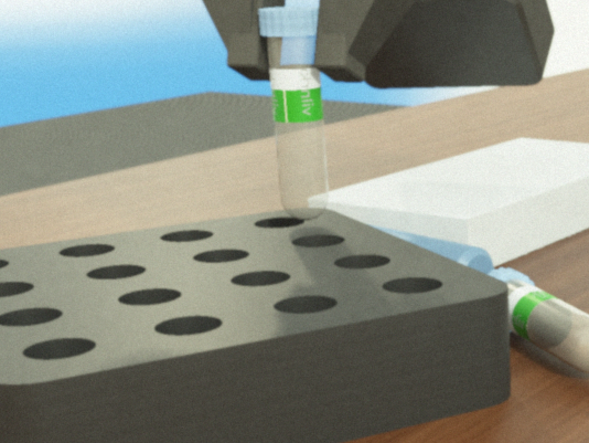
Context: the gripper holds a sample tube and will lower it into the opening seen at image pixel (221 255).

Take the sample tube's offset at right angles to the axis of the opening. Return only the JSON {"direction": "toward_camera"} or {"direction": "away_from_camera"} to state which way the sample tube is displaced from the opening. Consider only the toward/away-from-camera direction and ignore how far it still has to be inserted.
{"direction": "away_from_camera"}

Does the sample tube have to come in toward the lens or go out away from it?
in

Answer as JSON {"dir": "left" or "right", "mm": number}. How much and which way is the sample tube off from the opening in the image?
{"dir": "right", "mm": 20.6}

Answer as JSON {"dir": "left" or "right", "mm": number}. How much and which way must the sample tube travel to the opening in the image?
{"dir": "left", "mm": 20.6}
